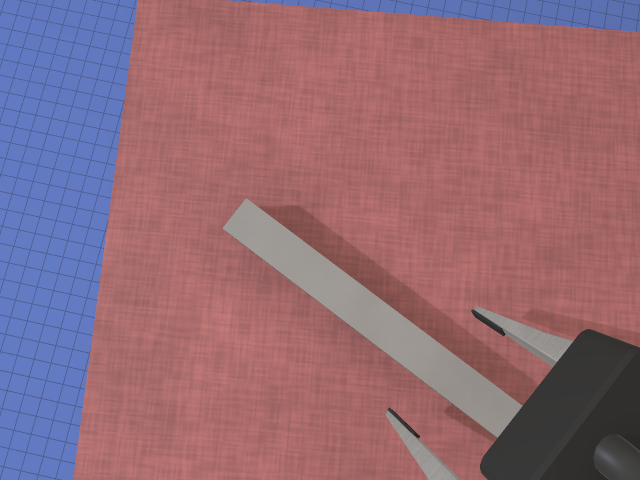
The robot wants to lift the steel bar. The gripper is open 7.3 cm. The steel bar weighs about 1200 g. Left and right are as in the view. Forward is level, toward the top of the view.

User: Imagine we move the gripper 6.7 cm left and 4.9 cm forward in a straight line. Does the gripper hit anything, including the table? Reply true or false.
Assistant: false
